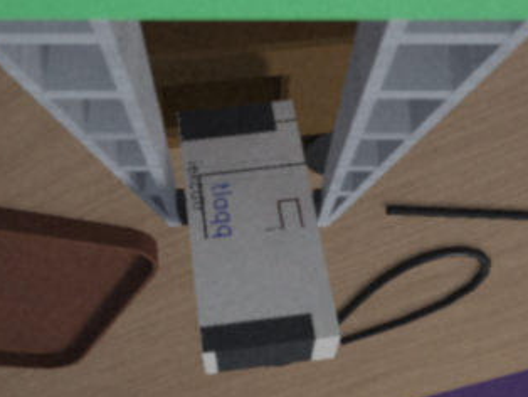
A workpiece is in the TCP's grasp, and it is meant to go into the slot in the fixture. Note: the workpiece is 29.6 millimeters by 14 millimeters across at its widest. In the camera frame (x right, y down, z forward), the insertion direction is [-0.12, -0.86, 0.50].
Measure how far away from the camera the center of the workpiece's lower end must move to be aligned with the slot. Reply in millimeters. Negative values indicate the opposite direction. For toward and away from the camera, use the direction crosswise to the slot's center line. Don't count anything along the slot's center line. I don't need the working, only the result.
4.4
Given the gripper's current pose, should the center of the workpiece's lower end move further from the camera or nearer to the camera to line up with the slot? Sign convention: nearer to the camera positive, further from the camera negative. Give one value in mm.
-4.4
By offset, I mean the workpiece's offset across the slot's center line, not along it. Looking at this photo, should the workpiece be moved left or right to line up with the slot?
It should be moved left.
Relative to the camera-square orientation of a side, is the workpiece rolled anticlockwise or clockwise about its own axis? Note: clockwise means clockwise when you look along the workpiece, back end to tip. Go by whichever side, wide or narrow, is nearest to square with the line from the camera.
clockwise
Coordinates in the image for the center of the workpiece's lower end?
(235, 123)
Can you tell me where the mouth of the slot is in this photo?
(221, 108)
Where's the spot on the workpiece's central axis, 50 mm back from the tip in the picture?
(261, 294)
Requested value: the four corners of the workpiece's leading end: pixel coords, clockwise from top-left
(177, 112), (291, 99), (289, 133), (182, 144)
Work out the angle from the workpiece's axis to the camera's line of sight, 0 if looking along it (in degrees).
52 degrees
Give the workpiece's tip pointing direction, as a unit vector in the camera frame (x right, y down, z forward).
[-0.13, -0.86, 0.49]
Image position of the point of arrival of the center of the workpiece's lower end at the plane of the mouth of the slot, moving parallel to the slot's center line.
(232, 96)
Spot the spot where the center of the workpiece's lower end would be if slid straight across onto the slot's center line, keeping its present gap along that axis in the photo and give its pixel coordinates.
(224, 134)
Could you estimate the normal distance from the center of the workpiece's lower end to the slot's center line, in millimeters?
5.5 mm
